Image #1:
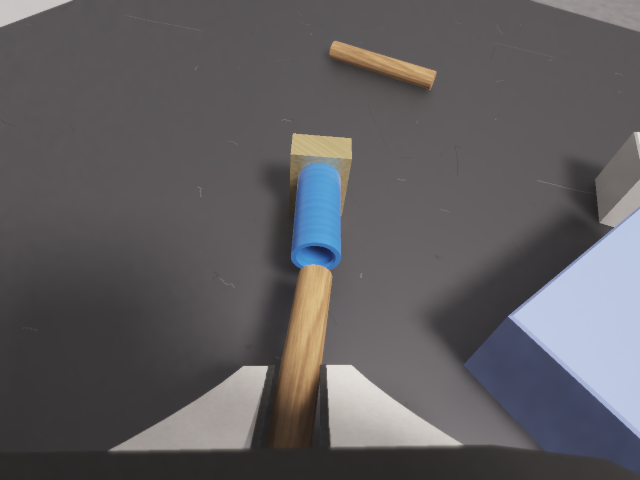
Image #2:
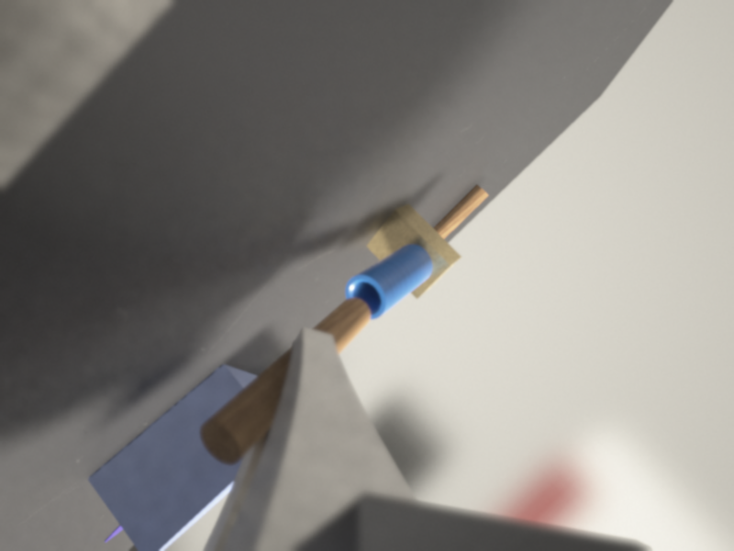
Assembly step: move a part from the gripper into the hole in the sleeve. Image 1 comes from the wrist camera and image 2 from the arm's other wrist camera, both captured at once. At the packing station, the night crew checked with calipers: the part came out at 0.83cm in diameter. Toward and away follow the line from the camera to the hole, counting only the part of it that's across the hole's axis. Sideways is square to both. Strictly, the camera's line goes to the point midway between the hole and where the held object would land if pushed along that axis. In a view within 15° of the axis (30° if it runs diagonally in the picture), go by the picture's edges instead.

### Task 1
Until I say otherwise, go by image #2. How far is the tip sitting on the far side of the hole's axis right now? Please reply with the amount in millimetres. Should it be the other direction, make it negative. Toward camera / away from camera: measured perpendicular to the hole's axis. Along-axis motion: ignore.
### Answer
-0.3
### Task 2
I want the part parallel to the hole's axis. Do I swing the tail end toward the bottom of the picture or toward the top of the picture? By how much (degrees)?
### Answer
up, 5°
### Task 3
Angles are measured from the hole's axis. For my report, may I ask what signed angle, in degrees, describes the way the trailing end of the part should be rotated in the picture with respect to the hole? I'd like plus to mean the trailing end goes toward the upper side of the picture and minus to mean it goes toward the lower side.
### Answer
+5°
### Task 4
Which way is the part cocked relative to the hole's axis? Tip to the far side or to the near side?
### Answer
far side
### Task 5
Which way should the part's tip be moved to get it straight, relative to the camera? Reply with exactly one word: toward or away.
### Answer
toward
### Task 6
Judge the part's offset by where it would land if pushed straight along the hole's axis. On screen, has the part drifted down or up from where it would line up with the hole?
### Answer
Down
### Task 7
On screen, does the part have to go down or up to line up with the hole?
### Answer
Up
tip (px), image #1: [315, 275]
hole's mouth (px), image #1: [315, 258]
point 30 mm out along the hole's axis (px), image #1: [311, 371]
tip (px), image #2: [355, 312]
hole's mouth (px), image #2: [365, 297]
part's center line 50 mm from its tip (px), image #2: [223, 439]
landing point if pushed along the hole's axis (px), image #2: [369, 302]
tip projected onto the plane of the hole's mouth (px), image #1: [316, 254]
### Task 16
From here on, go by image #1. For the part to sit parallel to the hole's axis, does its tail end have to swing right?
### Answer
yes
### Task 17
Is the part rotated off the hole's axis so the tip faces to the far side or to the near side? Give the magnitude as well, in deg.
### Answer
far side, 6°
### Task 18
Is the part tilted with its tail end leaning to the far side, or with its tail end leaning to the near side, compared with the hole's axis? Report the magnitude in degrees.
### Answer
near side, 6°
